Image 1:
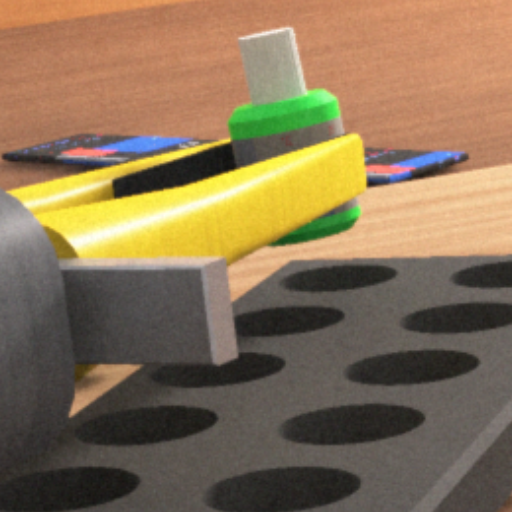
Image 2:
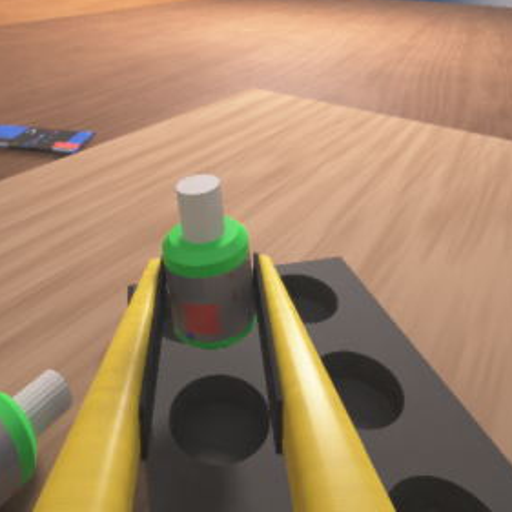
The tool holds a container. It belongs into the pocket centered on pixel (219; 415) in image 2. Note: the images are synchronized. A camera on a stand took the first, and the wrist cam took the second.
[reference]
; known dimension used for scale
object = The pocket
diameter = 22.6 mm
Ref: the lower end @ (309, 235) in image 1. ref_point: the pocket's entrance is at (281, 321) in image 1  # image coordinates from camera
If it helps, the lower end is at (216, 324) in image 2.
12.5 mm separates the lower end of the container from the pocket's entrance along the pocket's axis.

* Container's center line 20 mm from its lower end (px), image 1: (285, 127)
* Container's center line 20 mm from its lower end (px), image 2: (206, 251)
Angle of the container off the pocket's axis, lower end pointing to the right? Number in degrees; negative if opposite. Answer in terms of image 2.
8
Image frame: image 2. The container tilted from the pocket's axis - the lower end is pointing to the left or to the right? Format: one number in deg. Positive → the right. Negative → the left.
8
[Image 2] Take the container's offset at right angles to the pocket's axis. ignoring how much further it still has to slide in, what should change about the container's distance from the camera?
make it closer
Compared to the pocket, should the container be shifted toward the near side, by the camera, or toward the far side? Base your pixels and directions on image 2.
Toward the near side, 13.4 mm.
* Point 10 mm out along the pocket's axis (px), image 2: (221, 378)
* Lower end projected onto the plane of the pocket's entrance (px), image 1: (315, 303)
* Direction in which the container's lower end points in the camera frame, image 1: [0.21, 0.96, 0.17]
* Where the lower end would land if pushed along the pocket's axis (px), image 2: (214, 367)
